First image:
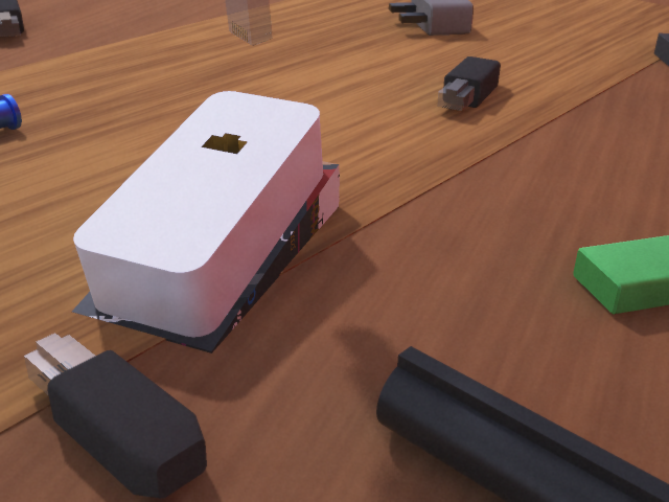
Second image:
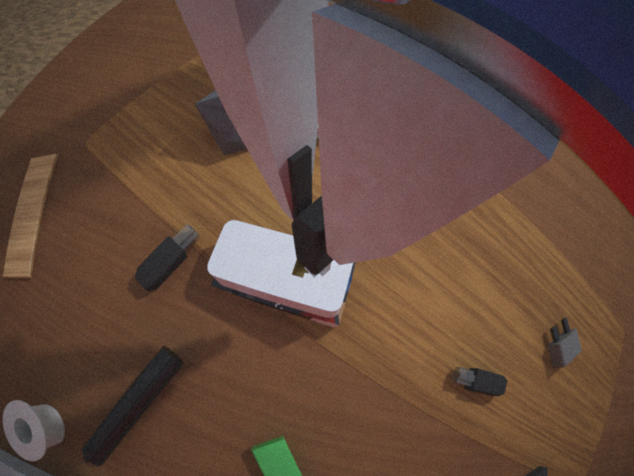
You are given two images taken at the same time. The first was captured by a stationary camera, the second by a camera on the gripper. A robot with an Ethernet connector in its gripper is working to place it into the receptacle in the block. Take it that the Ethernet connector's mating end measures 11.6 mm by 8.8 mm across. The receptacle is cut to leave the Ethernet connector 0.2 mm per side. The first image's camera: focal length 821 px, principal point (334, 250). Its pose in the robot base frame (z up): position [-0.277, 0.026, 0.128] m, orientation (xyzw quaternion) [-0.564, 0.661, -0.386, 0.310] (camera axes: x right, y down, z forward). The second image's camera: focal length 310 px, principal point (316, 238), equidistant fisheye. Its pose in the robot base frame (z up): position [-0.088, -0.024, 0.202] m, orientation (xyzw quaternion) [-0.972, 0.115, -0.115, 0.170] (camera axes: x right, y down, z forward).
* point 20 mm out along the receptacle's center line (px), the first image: (215, 83)
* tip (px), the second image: (318, 265)
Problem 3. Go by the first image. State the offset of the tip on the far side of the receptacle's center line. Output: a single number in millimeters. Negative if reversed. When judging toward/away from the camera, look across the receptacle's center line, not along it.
7.3
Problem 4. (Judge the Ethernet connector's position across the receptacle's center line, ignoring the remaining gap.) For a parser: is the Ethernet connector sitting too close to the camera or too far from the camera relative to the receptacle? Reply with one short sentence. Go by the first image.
It is too far from the camera.
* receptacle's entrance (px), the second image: (300, 266)
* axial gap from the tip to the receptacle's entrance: 29.3 mm
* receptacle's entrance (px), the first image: (224, 144)
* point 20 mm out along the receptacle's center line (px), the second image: (298, 254)
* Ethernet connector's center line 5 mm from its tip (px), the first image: (248, 18)
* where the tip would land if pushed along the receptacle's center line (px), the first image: (261, 126)
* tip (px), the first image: (250, 35)
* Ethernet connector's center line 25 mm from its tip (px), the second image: (319, 244)
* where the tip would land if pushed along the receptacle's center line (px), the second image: (317, 282)
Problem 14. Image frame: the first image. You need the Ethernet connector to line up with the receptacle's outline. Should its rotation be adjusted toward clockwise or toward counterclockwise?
It should be adjusted toward counterclockwise.
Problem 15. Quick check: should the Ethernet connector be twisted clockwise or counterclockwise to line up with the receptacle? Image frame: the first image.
counterclockwise
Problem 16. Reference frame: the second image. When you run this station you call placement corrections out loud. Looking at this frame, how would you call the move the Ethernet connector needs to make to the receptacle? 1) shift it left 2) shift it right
1
